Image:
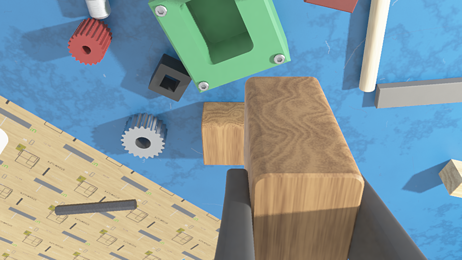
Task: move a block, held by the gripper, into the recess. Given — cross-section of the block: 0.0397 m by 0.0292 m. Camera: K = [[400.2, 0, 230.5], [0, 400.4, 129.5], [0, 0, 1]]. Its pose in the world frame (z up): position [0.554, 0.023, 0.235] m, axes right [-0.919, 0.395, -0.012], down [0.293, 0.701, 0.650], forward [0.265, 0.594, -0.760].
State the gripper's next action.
Tilt the block's tail end 9.6° away from the camera, pivoting on its tip. Twist it 23.2° counterclockwise, as seen from its tail end. Move the block 28.3 mm left and 4.3 mm toward the camera. Then guide it straight in.
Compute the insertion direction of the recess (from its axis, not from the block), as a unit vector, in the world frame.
[0.00, 0.00, -1.00]
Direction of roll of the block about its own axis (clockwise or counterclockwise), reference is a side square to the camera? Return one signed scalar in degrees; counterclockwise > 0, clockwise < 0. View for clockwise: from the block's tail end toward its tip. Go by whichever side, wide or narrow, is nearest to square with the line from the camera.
-13.8
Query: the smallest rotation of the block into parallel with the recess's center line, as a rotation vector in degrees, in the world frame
[-9, 4, 0]
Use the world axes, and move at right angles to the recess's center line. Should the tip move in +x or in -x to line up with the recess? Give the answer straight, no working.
+x
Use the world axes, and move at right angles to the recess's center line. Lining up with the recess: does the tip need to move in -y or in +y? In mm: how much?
14.1 mm -y
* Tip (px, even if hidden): [279, 120]
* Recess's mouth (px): [217, 28]
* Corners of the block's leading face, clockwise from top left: [246, 77], [317, 77], [307, 157], [245, 157]
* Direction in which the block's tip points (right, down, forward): [0.00, -0.51, 0.86]
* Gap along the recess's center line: 76.3 mm
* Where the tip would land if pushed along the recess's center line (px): [268, 34]
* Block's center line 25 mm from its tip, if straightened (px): [284, 162]
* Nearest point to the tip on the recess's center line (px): [210, 113]
